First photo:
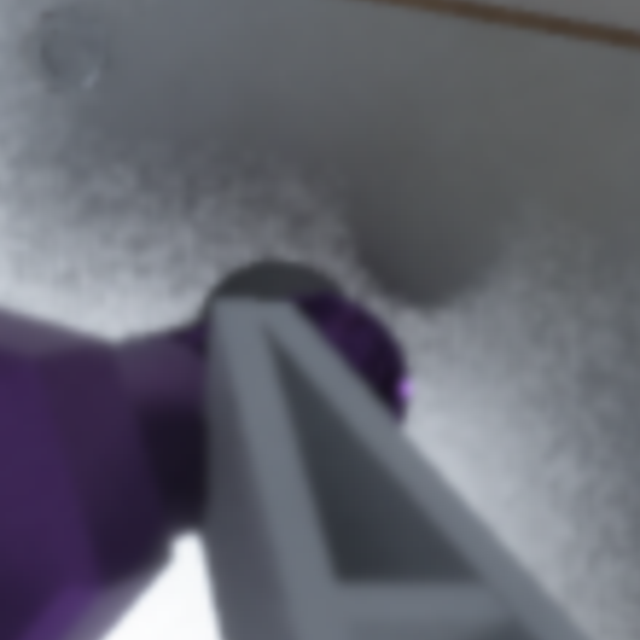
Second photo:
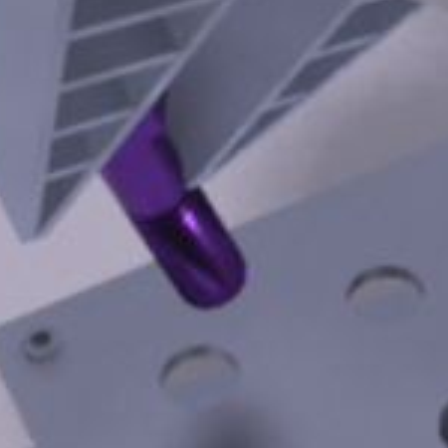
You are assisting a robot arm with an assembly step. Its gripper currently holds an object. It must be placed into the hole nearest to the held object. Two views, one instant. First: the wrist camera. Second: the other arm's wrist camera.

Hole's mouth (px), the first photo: x=278, y=347
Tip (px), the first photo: x=330, y=379
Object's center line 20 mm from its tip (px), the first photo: x=138, y=442
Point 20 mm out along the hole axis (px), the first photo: x=232, y=407
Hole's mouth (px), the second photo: x=200, y=376
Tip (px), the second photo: x=213, y=279
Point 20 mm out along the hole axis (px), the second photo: x=180, y=251
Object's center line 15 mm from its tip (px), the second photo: x=165, y=203
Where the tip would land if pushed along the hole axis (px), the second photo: x=225, y=358
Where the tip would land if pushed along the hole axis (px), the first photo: x=350, y=343
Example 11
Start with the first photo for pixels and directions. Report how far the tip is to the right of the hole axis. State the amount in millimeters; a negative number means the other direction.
3.6
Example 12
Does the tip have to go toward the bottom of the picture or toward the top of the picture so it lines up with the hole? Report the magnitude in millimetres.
Down, 0.3 mm
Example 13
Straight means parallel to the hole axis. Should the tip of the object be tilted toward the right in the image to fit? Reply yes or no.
no
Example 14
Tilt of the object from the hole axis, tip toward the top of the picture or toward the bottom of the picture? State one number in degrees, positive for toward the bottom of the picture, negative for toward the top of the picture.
0
